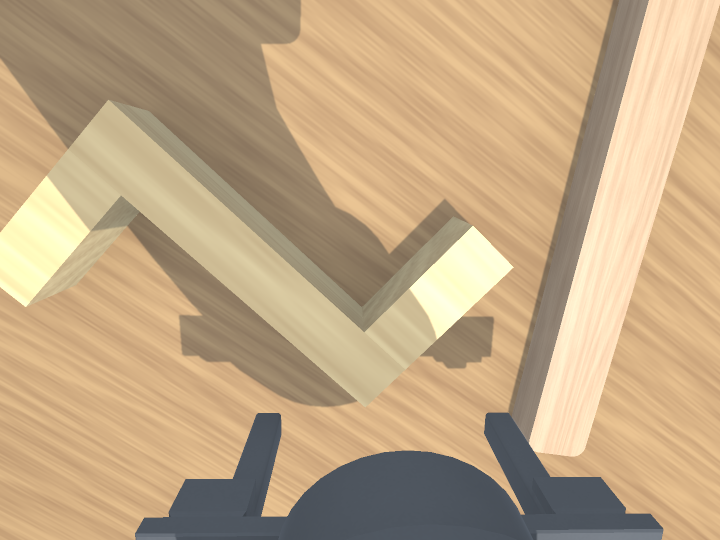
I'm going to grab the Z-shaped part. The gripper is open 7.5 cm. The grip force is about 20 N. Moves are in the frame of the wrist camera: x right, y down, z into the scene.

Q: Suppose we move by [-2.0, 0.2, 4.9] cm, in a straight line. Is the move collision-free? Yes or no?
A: No

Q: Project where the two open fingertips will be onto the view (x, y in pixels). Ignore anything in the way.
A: [258, 391] and [414, 391]

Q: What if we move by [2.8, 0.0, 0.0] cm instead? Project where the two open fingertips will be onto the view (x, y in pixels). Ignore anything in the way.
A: [358, 422] and [558, 421]

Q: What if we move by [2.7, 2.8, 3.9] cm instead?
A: [355, 454] and [518, 453]
